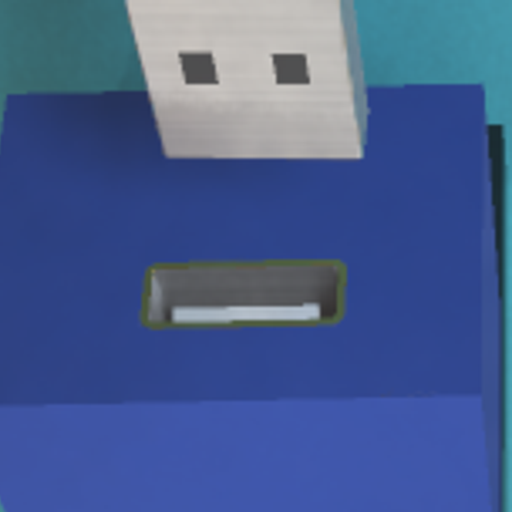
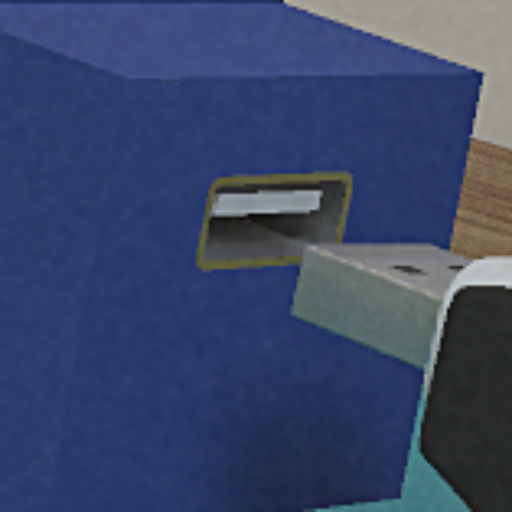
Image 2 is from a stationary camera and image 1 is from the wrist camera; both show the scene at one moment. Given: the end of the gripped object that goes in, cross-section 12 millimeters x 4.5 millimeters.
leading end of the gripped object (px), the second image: (360, 279)
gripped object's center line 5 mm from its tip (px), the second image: (420, 303)
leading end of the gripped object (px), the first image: (267, 135)
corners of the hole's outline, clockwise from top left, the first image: (153, 269), (338, 265), (336, 319), (147, 323)
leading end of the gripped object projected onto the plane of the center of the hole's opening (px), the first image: (297, 287)
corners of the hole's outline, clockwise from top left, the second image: (215, 185), (347, 179), (333, 253), (200, 261)
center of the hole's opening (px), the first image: (244, 294)
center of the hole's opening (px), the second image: (275, 220)
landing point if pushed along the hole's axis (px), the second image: (236, 230)

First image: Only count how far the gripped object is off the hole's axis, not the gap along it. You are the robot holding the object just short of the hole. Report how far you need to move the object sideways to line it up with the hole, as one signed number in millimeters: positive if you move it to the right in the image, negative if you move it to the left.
-3.5 mm

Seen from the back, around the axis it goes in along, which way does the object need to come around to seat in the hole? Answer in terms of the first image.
Counterclockwise

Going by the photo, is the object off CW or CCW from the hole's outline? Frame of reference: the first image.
It's off 3° CW.
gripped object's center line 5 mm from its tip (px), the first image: (251, 53)
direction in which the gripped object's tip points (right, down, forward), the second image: [-0.76, -0.20, 0.62]

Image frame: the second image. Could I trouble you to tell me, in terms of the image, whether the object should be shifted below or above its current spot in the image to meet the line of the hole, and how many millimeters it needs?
Above, 1.5 mm
